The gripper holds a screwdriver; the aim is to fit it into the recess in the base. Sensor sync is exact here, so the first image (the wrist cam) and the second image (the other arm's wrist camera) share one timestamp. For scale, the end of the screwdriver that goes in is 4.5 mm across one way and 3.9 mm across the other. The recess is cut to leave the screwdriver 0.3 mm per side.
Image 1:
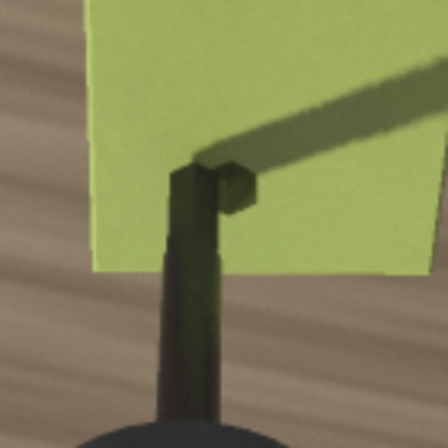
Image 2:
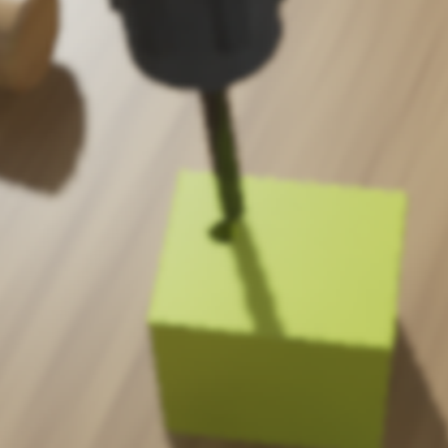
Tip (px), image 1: (194, 182)
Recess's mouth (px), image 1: (229, 188)
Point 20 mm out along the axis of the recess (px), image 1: (234, 339)
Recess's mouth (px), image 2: (222, 232)
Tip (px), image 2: (233, 213)
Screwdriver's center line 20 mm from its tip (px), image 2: (219, 125)
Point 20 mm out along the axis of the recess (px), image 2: (216, 148)
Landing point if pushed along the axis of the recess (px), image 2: (233, 218)
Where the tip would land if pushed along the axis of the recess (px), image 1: (194, 174)
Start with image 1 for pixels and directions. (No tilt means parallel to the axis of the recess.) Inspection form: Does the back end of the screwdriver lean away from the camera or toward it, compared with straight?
The back end leans 4.0° away from the camera.
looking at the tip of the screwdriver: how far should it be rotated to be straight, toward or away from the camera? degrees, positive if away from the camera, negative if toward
+4.0°
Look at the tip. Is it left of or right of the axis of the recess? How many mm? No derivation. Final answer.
Left, 3 mm
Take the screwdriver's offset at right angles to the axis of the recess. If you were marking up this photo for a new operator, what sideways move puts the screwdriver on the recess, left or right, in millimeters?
Right, 3 mm
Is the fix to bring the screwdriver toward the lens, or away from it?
Away from the lens, 1 mm.
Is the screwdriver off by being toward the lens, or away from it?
Toward the lens, 1 mm.
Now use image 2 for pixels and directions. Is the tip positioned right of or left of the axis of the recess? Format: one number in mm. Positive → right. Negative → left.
+2
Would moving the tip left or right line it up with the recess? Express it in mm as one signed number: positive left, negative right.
+2
